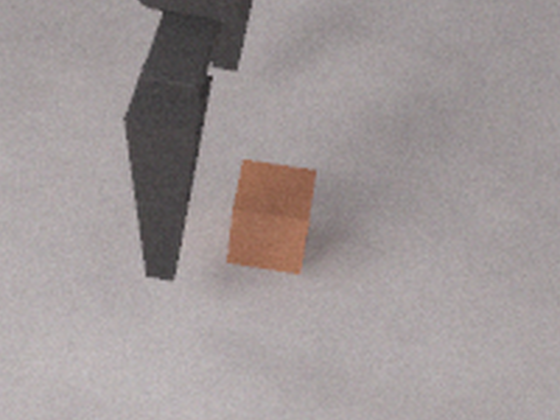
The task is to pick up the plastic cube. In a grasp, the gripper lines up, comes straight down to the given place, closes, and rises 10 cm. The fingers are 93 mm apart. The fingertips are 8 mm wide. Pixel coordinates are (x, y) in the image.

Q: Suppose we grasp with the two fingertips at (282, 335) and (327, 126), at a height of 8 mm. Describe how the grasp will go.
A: It's held firmly, and lifts cleanly.
